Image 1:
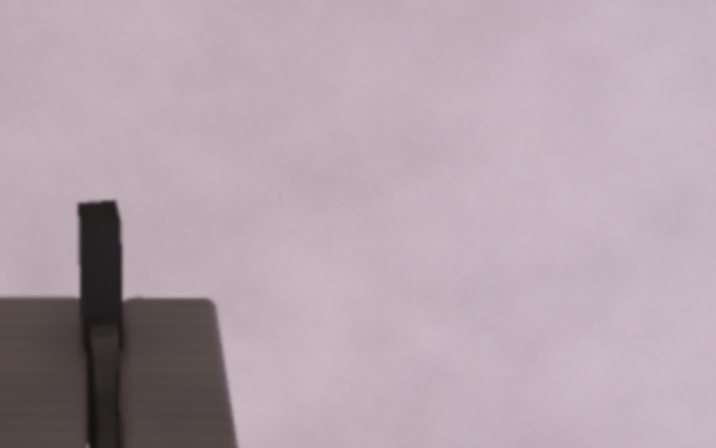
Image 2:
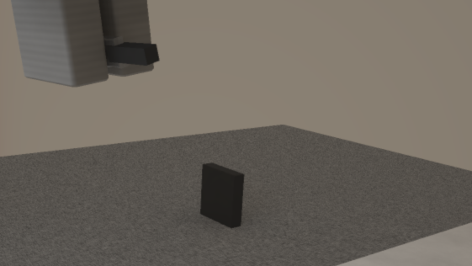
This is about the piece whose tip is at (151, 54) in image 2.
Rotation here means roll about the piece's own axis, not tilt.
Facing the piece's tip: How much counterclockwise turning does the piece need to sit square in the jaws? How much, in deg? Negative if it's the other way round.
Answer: -7
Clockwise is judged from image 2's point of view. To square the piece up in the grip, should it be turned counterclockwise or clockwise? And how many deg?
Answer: 7° clockwise
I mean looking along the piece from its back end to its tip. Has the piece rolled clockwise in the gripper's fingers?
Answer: Yes
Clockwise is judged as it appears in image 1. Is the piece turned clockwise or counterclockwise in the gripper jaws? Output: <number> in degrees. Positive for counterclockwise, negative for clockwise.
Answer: 7
